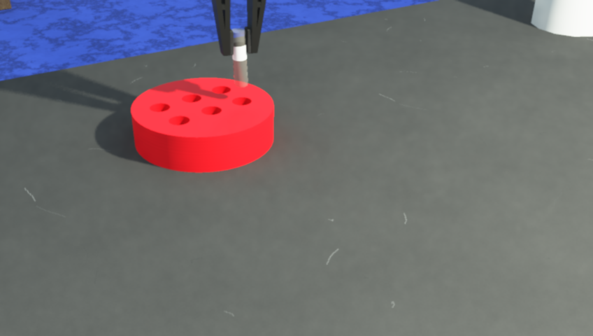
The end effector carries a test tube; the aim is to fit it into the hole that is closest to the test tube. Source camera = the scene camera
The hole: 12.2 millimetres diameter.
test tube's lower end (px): (241, 84)
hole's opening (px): (241, 101)
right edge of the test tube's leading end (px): (247, 84)
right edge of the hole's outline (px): (251, 101)
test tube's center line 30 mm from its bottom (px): (238, 37)
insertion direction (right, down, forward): [-0.02, 0.86, 0.50]
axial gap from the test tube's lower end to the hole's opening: 11.0 mm
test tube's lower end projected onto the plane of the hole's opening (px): (241, 101)
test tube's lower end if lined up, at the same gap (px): (241, 84)
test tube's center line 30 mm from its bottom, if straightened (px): (240, 37)
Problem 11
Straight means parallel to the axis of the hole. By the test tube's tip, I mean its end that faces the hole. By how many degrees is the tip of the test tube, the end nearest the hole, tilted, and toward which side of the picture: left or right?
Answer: 2° to the right
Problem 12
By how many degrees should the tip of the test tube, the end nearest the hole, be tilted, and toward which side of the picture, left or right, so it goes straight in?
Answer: 2° to the left
